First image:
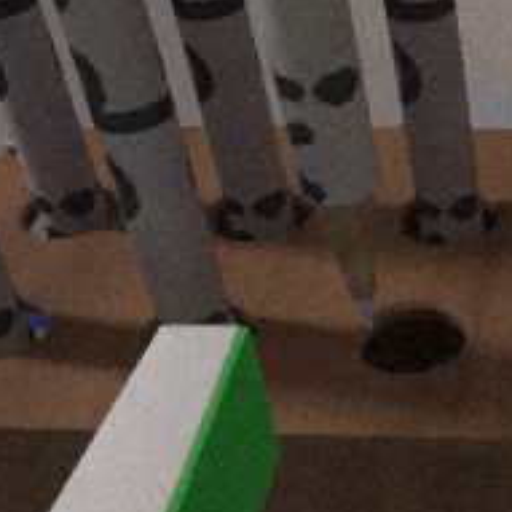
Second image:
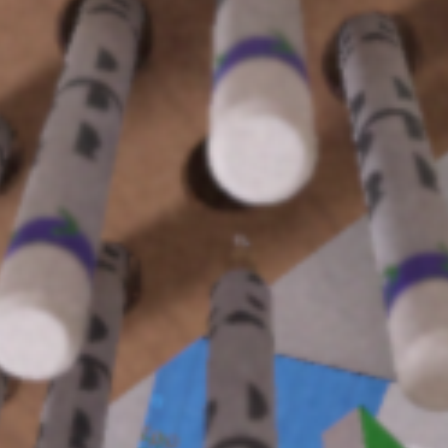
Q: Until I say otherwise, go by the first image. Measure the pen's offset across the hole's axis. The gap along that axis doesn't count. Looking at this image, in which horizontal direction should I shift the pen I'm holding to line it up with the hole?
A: To the right.
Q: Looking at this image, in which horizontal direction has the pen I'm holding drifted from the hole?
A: To the left.
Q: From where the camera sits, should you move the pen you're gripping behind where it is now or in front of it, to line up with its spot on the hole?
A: Behind
